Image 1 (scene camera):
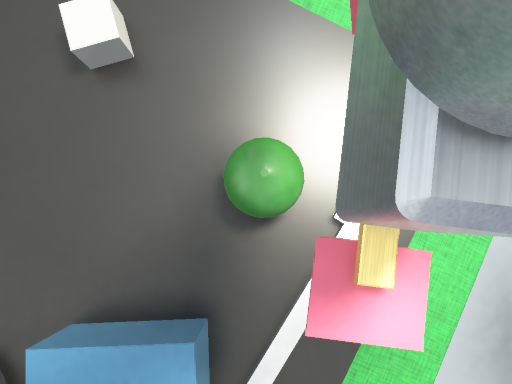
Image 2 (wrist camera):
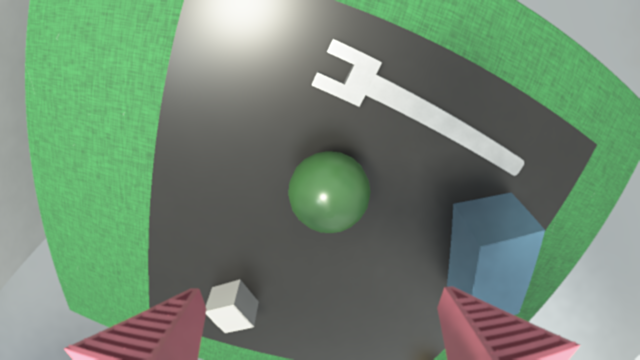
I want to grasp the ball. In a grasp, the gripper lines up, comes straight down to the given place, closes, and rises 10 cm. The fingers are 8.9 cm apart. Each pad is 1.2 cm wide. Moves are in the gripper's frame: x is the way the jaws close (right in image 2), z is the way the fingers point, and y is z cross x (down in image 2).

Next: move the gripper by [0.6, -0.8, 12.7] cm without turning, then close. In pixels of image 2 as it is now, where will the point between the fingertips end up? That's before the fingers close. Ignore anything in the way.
[329, 149]

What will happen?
The fingers miss it, and close on air.
